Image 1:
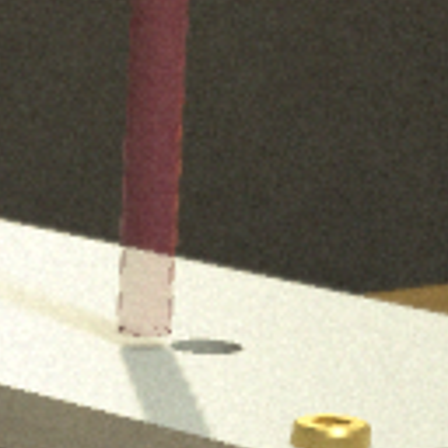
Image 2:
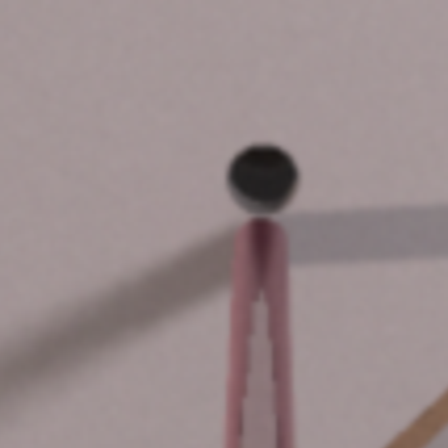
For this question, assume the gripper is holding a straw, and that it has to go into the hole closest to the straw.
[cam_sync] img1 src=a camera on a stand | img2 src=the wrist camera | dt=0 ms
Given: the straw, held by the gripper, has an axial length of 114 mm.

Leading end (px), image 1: [144, 331]
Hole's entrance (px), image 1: [206, 346]
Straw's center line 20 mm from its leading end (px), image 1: [155, 79]
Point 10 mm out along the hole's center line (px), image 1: [212, 222]
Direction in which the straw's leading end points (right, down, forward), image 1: [-0.03, 0.95, 0.31]
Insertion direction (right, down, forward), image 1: [-0.03, 0.95, 0.31]
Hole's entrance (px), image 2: [263, 179]
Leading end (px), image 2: [261, 243]
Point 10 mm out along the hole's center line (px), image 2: [262, 207]
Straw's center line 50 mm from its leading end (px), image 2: [259, 437]
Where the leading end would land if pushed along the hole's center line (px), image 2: [261, 240]
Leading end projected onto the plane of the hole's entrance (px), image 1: [143, 344]
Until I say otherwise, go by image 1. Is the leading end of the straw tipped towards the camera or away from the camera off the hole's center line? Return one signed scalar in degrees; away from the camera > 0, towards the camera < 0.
0
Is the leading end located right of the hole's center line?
No
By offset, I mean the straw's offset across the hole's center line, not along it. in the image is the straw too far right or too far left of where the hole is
too far left
